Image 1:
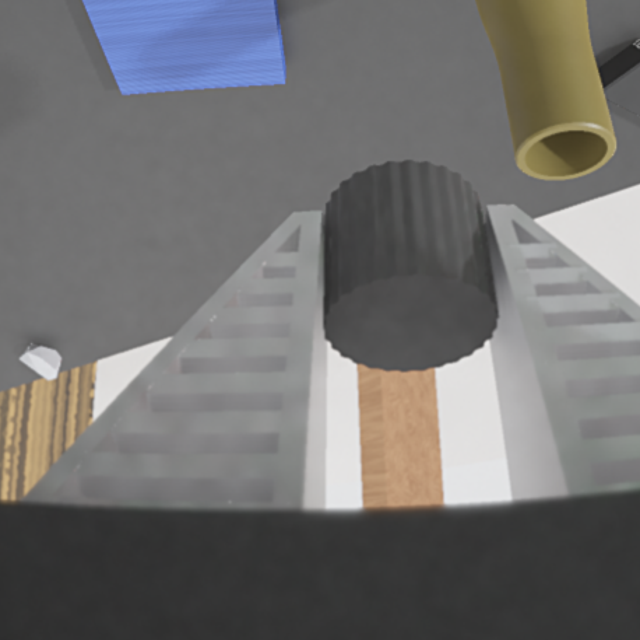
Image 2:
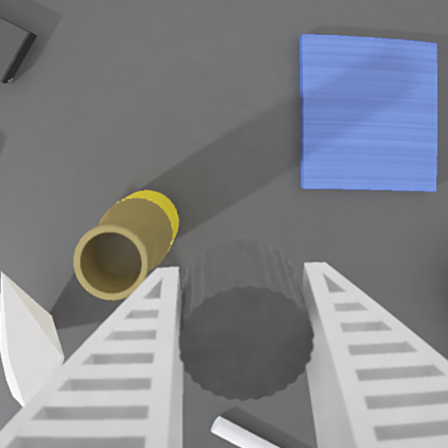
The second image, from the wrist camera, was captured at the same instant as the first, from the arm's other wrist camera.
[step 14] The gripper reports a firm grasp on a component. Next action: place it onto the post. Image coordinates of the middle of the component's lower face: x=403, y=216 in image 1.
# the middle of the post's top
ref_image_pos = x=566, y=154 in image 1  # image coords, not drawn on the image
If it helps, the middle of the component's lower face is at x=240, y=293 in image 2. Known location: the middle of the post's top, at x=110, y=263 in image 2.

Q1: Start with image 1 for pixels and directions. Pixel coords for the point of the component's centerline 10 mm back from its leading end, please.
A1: x=407, y=272
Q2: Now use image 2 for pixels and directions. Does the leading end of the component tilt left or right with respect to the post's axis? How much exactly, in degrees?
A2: left, 1 deg
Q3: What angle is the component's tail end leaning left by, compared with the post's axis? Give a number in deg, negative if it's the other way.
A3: -1
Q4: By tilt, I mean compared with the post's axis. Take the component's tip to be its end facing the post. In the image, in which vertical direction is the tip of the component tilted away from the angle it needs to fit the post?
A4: Up
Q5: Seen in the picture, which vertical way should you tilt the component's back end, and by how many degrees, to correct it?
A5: Up, 13°
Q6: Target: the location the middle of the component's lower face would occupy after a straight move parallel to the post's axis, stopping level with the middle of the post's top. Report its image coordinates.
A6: x=237, y=278
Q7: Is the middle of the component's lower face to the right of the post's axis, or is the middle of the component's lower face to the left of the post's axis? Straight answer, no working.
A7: right
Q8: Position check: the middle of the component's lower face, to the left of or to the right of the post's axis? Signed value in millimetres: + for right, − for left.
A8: 27.5
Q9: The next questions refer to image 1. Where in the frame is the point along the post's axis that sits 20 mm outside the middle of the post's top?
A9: x=588, y=267
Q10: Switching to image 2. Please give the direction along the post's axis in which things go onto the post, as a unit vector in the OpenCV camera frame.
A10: [0.02, -0.28, 0.96]
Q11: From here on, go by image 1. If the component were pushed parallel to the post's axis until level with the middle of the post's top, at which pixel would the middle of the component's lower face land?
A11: x=397, y=144
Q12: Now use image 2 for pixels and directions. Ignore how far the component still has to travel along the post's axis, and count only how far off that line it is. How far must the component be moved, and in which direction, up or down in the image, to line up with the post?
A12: 3.3 mm up
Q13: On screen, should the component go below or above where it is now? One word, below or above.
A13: above
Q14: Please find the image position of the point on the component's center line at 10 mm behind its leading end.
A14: x=243, y=319
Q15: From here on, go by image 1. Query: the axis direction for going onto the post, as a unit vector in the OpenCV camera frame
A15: [-0.04, -0.91, 0.42]
